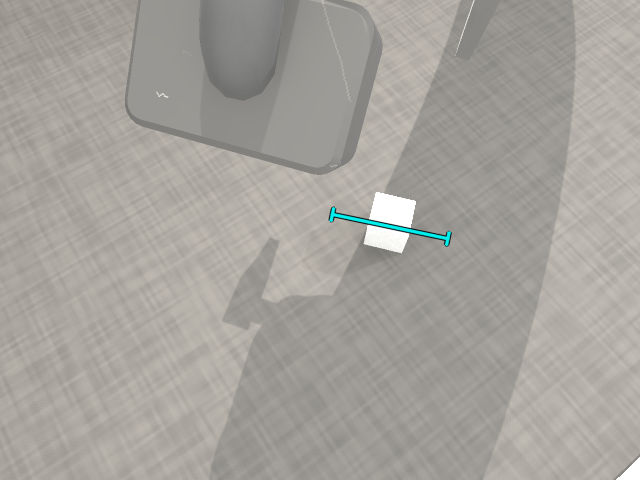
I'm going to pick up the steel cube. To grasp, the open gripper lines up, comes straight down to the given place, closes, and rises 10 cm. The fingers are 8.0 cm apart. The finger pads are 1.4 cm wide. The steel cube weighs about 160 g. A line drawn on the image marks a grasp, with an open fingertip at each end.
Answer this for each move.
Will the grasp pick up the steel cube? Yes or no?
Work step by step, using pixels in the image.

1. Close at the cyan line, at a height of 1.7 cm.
Open fingertips: (332, 214) and (447, 238)
Way in: clear.
The fingers overlap it by 1.1 cm from their tips.
Width at the pads: 2.7 cm
Once gripped, the pads press on it head-on.
Weight: about 160 g
Center of mass: (389, 223), 0.4 cm horizontally from the middle of where it's gripped
The pads can hold that.
Answer: Yes
